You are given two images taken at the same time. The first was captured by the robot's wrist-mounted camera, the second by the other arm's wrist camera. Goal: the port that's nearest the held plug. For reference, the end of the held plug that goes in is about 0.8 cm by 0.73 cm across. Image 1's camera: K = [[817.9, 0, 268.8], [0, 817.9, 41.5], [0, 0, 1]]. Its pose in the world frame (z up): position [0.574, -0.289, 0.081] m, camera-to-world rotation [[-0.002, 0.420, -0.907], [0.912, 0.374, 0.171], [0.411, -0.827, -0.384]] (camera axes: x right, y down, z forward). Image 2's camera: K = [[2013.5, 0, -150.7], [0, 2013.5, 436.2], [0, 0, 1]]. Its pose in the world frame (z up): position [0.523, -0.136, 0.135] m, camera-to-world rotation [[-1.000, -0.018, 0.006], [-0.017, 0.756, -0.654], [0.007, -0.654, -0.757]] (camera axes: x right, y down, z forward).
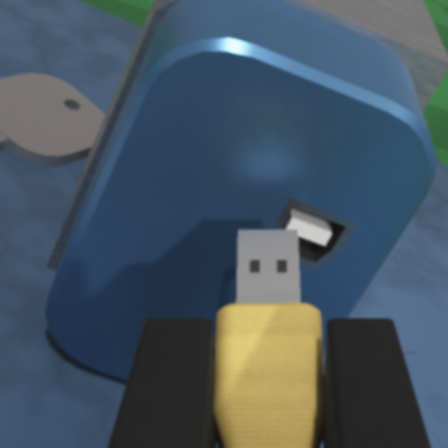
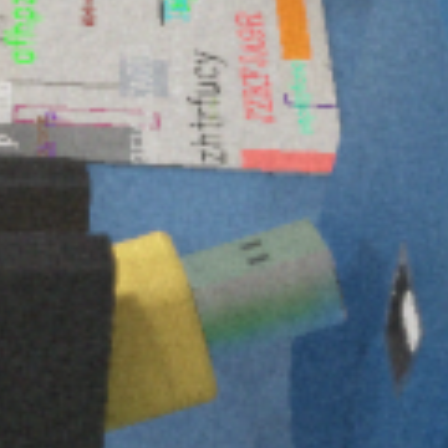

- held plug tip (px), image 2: (330, 270)
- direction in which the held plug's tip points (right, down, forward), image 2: [0.95, -0.29, -0.14]
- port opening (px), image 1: (308, 236)
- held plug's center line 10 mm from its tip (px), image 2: (216, 305)
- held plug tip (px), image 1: (267, 243)

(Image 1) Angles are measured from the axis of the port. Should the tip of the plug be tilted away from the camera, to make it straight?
Yes

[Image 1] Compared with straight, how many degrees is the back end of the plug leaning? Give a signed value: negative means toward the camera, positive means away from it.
+19°

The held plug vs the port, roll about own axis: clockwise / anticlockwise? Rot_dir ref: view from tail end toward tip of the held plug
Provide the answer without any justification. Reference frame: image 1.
anticlockwise
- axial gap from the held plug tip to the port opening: 5.0 mm
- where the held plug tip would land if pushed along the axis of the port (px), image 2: (389, 271)

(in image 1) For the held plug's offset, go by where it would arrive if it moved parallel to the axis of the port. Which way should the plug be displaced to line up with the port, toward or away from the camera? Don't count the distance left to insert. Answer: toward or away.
away

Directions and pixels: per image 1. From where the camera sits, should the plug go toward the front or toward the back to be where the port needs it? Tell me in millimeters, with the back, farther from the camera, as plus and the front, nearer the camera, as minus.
+3.0 mm
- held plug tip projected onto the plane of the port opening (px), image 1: (268, 220)

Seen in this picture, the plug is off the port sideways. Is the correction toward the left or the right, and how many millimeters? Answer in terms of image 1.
Toward the right, 5.7 mm

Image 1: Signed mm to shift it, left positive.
-5.7 mm
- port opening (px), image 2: (401, 327)
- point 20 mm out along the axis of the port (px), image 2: (159, 323)
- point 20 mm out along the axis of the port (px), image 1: (315, 340)
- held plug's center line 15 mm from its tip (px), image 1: (268, 348)
